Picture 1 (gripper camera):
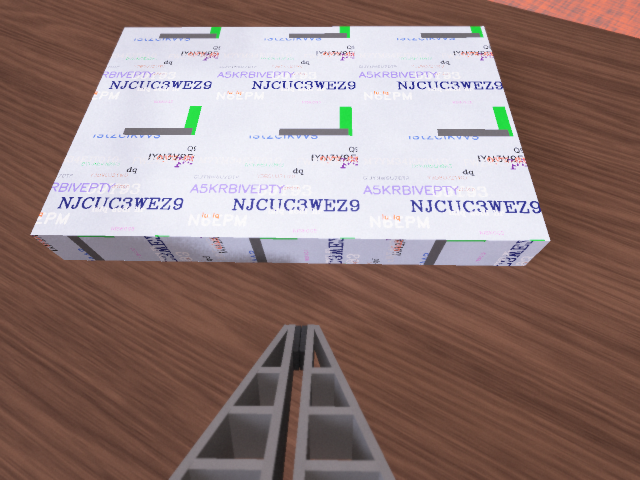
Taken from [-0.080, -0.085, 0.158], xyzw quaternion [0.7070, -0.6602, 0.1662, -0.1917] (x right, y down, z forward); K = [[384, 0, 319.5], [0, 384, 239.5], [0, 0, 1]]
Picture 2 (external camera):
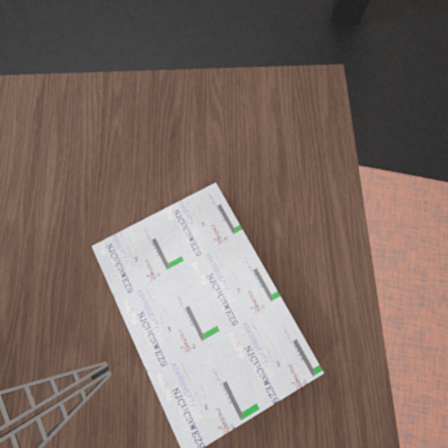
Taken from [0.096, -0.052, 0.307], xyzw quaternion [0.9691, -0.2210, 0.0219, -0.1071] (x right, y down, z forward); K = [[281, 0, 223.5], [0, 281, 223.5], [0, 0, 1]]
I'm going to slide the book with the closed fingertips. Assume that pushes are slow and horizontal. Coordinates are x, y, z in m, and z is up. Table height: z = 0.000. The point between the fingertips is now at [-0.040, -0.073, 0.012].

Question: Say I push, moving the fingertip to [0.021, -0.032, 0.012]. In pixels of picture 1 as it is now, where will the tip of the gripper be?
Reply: [226, 200]

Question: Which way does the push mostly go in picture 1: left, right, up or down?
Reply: up

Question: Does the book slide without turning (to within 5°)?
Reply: No

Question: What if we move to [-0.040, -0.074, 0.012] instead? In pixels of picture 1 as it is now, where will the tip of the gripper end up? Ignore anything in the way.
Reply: [304, 334]

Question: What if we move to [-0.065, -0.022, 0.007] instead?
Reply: [161, 395]
